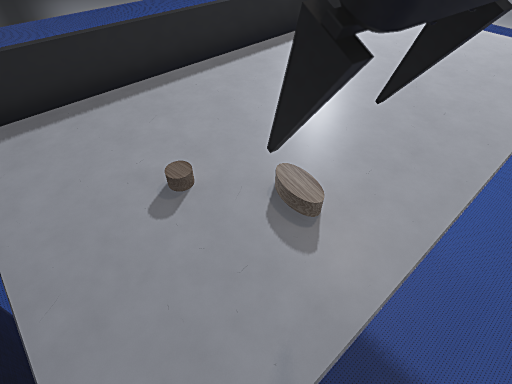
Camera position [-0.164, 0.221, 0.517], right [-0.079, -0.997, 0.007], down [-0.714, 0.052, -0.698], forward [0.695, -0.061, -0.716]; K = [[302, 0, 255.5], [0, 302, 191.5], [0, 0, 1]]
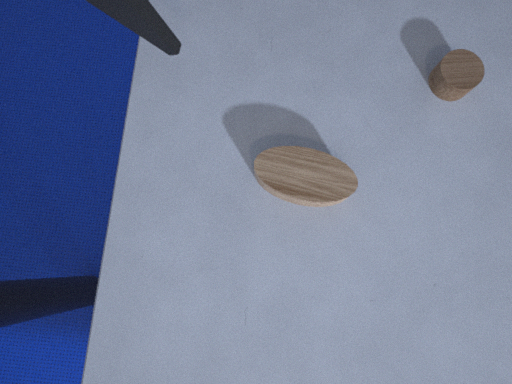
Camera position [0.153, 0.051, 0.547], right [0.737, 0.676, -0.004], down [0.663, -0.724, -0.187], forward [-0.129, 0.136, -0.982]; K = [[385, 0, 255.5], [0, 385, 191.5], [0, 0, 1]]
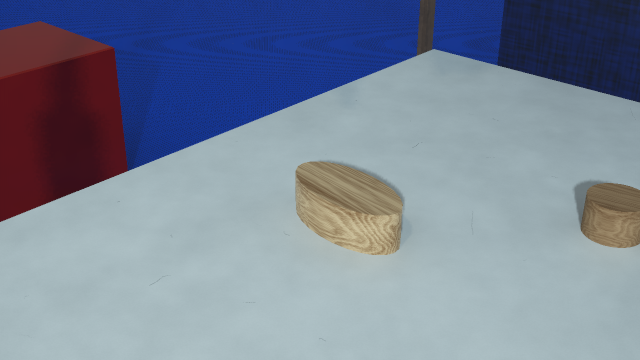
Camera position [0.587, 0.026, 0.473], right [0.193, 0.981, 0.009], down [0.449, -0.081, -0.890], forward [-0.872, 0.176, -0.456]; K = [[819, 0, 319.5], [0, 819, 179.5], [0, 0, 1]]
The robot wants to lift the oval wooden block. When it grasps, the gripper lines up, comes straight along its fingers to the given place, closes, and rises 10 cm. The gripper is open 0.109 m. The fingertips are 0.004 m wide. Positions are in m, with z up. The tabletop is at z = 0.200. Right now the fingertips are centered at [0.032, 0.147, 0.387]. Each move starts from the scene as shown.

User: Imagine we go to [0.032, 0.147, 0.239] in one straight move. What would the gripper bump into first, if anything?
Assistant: Nothing

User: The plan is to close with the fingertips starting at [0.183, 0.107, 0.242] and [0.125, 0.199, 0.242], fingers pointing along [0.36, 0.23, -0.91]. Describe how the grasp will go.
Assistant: The fingers miss it, and close on air.

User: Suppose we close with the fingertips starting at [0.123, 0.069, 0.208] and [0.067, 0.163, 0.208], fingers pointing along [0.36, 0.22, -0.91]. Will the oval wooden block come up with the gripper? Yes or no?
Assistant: No

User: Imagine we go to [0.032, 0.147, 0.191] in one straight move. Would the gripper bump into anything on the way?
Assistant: Yes

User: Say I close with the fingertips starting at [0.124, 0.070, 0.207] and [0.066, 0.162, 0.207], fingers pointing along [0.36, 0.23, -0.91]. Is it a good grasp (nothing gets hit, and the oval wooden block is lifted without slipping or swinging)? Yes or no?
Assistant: No

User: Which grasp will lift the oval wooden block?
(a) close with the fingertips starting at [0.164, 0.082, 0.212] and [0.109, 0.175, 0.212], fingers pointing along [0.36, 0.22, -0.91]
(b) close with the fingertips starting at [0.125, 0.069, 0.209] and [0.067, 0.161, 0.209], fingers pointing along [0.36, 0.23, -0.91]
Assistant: (a)

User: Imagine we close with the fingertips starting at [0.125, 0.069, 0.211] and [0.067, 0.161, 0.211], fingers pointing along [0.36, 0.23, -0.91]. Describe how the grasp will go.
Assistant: It slips out as the fingers close.

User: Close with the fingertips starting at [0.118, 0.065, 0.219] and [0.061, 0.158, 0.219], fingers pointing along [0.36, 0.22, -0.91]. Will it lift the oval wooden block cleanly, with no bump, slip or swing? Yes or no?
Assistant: No
